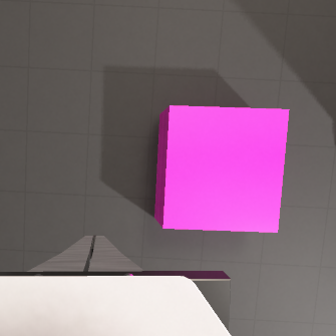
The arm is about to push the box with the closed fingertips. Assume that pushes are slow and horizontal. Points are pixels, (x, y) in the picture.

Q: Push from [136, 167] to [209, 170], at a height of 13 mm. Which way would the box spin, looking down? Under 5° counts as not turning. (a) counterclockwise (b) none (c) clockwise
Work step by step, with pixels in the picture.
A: In the picture, it goes mostly right.
The center of mass is at [214, 169].
The push's line passes through the center of mass.
Pushing right, through the center of mass, slides it with almost no turn.
Answer: b
